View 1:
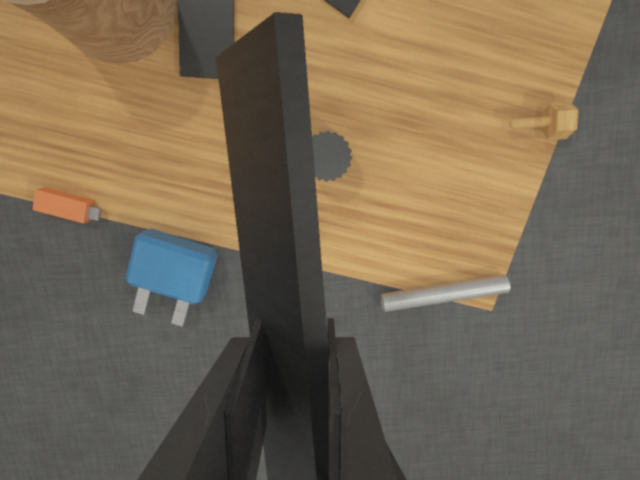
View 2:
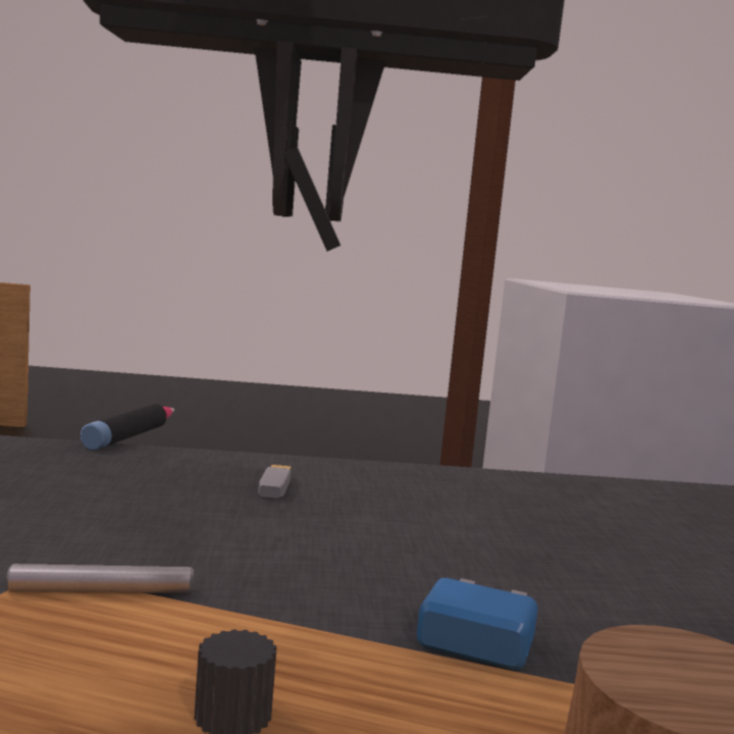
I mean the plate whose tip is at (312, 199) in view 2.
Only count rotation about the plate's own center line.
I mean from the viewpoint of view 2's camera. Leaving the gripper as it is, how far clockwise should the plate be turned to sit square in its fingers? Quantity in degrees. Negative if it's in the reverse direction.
29
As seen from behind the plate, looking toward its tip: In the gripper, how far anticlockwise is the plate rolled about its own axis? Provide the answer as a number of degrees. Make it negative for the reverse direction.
-29
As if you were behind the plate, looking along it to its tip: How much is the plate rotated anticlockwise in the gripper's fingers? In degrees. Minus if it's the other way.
-29
